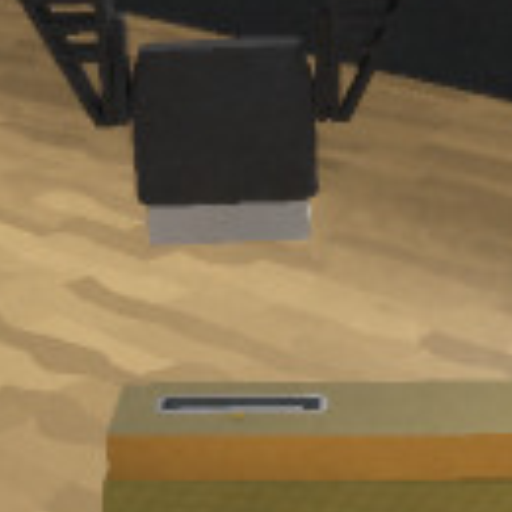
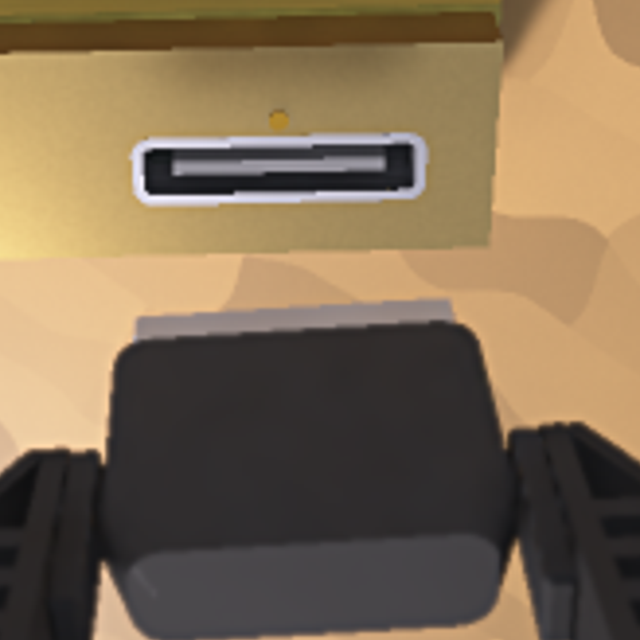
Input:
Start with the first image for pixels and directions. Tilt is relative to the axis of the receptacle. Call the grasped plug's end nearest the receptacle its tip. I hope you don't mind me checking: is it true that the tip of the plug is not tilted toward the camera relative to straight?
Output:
No
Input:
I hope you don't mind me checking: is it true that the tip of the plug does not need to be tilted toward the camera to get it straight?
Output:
Yes
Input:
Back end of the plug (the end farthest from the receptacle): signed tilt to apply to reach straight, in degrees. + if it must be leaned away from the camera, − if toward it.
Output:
-2°
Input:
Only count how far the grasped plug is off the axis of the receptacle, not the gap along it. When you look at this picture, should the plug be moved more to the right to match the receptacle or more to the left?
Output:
right
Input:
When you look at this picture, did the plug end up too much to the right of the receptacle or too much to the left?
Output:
left
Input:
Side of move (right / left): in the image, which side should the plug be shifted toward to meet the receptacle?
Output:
Right
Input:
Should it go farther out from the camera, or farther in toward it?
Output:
Farther in toward the camera, 0.7 mm.
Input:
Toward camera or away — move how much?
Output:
0.7 mm toward the camera.
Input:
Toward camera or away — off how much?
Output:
0.7 mm away from the camera.
